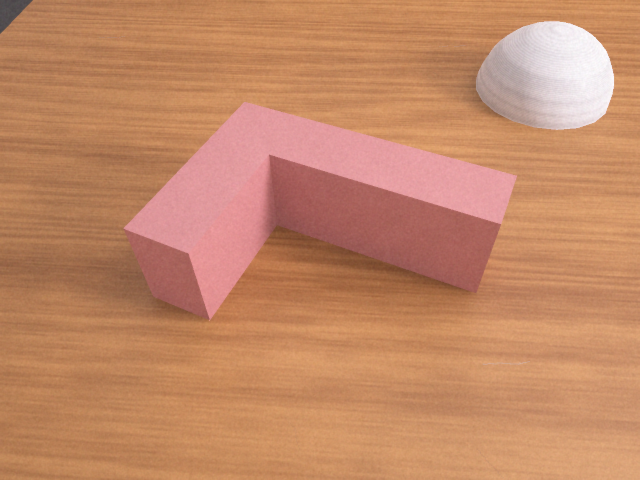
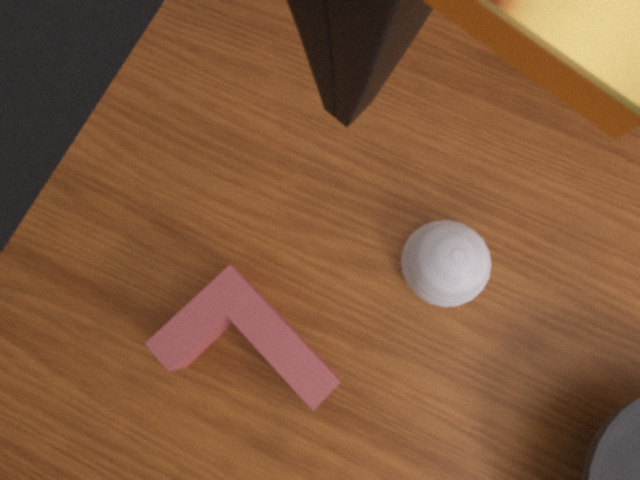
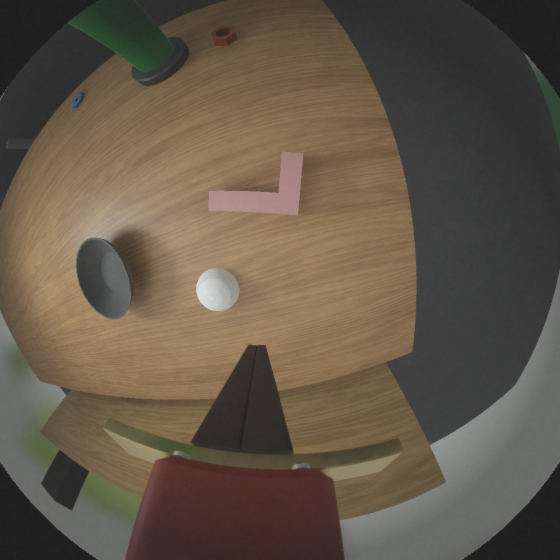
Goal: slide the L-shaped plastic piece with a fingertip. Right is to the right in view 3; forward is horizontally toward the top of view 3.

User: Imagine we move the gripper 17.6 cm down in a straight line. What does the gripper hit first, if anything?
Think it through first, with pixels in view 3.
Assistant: Path of the gripper's tip: (257, 352) to (270, 261)
Height above the table: 16.6 cm to -1.0 cm
After 16.7 cm, a finger hits the table at (269, 259).
Answer: The table
